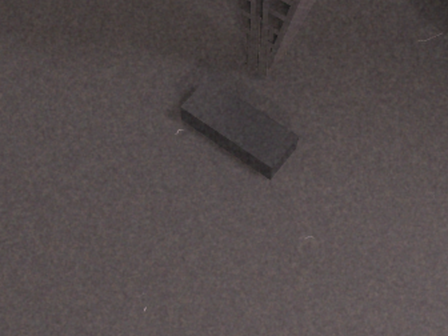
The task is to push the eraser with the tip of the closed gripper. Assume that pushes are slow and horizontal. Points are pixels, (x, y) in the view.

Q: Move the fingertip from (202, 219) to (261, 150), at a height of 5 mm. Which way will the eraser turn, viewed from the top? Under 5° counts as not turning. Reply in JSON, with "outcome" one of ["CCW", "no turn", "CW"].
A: {"outcome": "CCW"}
